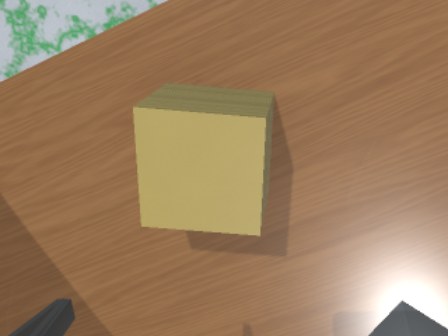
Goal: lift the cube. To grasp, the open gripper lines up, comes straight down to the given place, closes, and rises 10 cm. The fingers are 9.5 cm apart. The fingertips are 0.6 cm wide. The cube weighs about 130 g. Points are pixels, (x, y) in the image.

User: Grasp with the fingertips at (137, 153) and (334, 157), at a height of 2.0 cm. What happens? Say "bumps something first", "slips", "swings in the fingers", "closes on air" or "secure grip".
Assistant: secure grip
